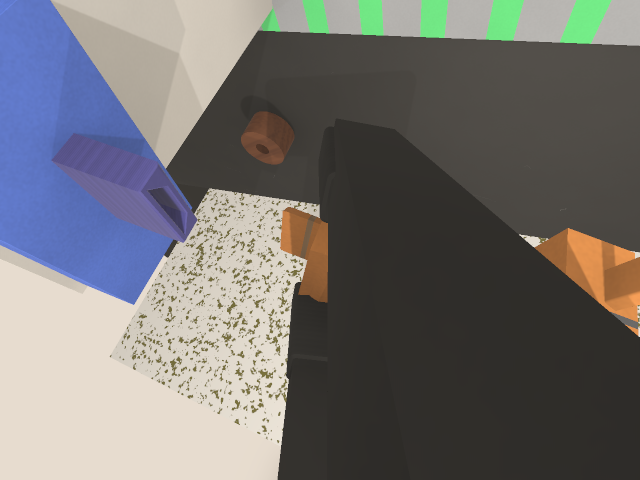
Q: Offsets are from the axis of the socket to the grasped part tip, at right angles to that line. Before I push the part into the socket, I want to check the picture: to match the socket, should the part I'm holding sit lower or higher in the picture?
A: lower

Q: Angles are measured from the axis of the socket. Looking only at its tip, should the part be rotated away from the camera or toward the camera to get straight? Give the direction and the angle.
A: Away from the camera, 7°

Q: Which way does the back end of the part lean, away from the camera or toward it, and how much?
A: Away from the camera, 7 degrees.

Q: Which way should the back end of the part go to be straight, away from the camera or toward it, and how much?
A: Toward the camera, 7 degrees.

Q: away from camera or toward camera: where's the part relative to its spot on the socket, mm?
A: toward camera, 5.4 mm
